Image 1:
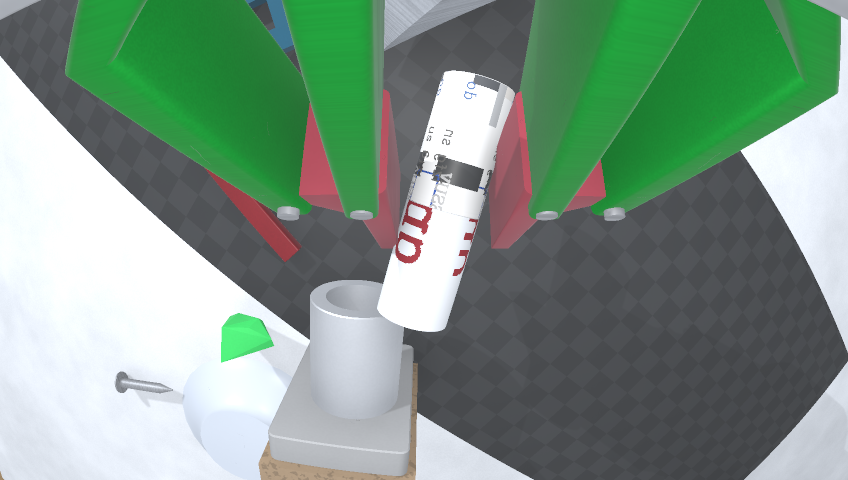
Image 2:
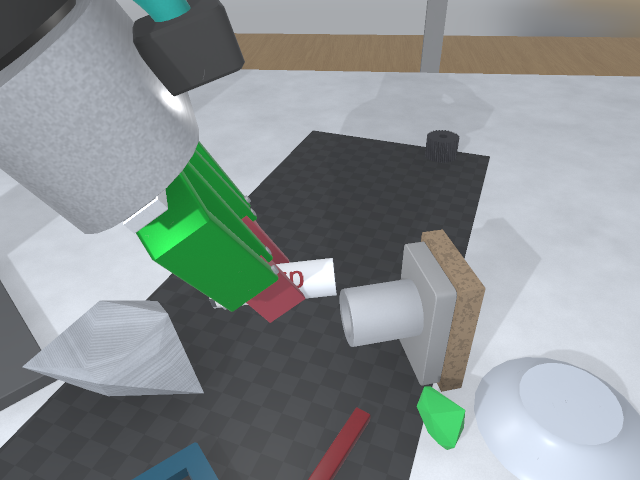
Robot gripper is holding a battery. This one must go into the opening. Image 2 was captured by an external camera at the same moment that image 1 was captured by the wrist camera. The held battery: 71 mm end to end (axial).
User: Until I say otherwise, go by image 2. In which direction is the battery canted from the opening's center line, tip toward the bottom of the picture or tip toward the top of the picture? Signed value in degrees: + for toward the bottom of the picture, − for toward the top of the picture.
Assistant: 3
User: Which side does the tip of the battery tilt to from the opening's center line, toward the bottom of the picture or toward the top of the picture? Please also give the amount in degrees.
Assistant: 3° down
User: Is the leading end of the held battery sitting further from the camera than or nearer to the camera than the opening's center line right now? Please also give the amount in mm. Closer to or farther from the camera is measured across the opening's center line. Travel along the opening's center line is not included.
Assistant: 2 mm further
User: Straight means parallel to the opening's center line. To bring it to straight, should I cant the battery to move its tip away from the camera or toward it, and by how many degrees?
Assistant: Tip away from the camera, 11°
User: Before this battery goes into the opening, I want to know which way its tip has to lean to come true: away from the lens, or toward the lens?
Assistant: Away from the lens
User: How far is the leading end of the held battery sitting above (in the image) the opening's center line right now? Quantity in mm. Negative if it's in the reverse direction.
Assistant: 24
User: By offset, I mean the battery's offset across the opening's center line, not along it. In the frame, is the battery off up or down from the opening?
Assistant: up
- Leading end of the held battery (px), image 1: (411, 317)
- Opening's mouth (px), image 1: (358, 296)
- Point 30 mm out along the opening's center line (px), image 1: (363, 207)
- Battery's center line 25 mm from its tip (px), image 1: (435, 236)
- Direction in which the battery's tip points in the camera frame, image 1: [-0.27, 0.95, 0.16]
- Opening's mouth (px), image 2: (346, 317)
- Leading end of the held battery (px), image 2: (335, 276)
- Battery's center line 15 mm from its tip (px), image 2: (308, 279)
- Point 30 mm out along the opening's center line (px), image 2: (292, 326)
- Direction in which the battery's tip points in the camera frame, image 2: [0.99, -0.11, -0.04]
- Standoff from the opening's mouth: 2 mm
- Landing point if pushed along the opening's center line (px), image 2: (338, 275)
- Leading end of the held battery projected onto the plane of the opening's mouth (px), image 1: (410, 323)
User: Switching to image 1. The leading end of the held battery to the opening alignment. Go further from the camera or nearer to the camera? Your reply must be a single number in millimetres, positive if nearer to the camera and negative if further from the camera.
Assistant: -17
